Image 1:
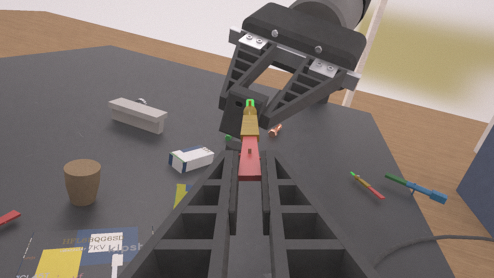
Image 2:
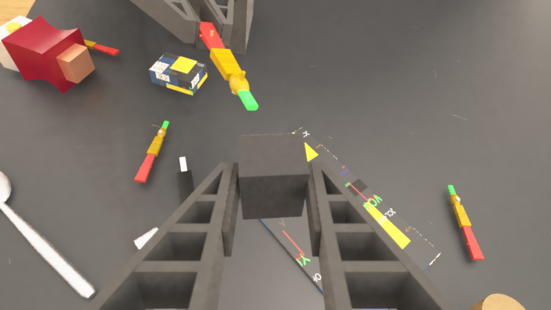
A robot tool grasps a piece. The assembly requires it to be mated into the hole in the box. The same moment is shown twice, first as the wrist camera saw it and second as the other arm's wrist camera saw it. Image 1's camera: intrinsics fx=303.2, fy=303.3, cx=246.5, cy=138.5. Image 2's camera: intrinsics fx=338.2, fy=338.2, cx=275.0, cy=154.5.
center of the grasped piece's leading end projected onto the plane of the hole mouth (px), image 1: (254, 97)
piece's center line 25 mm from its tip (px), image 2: (228, 67)
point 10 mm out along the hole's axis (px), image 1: (232, 108)
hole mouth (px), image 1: (238, 104)
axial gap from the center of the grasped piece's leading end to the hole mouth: 0.89 cm
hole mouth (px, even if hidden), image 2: (277, 142)

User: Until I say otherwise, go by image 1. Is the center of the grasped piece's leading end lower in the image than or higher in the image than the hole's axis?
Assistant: higher
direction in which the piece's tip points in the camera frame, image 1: [0.01, -0.52, 0.86]

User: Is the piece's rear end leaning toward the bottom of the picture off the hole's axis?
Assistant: yes

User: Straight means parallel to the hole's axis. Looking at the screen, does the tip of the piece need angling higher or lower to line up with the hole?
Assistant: Lower
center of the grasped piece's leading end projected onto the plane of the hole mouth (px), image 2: (253, 128)

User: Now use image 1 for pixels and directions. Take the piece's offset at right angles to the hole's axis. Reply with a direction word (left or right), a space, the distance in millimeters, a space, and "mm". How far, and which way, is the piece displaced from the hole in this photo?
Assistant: right 8.9 mm
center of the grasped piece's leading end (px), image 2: (252, 107)
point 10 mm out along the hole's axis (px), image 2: (275, 118)
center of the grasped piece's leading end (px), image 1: (250, 101)

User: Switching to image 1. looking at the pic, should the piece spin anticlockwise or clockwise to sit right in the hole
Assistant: clockwise

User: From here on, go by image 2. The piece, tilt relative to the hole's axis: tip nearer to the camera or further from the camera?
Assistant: nearer

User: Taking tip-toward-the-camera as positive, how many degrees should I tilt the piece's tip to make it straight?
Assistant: -5 degrees
